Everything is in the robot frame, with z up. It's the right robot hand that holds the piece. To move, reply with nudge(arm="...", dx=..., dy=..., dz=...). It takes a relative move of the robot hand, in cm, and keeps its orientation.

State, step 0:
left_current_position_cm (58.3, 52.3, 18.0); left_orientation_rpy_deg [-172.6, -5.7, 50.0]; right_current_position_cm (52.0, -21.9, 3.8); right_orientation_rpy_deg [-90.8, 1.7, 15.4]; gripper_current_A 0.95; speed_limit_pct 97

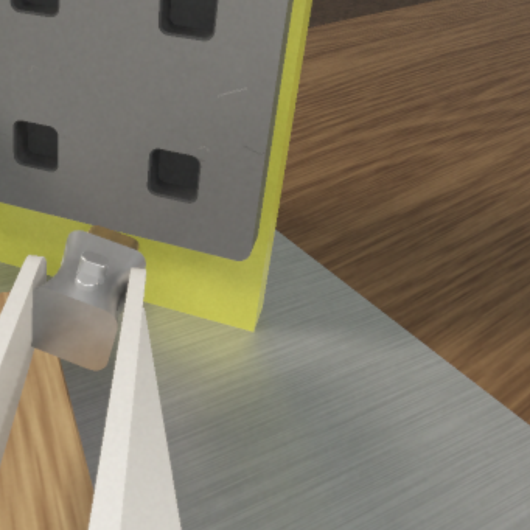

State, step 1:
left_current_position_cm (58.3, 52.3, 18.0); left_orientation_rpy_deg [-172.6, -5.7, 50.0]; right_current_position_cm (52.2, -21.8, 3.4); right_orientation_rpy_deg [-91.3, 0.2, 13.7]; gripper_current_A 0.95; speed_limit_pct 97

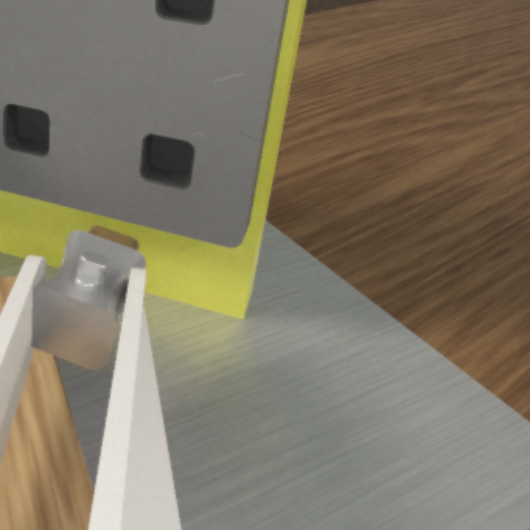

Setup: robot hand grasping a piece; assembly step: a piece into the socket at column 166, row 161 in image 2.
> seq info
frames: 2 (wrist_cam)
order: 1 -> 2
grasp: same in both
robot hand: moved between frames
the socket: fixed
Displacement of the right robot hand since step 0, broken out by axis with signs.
(0.2, 0.1, -0.4)
